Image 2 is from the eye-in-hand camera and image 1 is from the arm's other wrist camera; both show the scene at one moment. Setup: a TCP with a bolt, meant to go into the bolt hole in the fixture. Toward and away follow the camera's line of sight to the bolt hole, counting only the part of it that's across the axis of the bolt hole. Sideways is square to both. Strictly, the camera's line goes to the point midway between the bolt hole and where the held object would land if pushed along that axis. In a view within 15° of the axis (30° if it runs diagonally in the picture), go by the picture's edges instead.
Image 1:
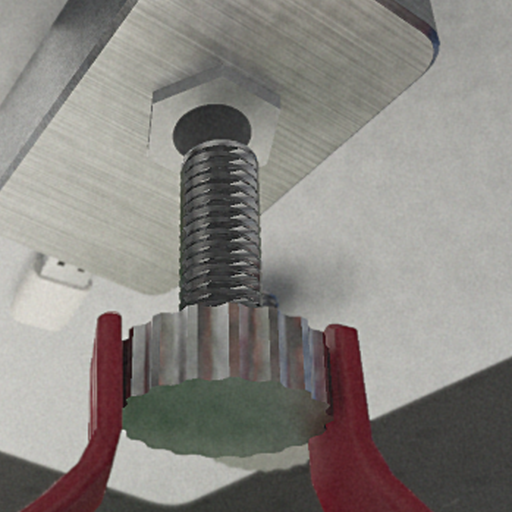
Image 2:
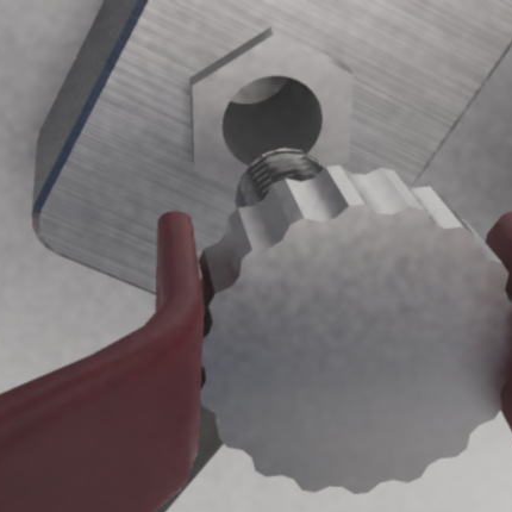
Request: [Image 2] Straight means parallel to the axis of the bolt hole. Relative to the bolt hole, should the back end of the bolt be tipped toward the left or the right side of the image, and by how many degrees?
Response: Toward the left side, 2 degrees
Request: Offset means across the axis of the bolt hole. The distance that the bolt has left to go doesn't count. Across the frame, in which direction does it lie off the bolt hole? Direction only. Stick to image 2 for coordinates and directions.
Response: left
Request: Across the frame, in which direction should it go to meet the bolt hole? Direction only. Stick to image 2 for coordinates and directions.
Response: right
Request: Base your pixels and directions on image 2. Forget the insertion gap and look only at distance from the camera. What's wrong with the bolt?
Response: Too far from the camera.
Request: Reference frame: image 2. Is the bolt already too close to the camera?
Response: No
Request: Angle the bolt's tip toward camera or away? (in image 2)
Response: toward
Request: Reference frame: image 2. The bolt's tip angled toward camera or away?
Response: away
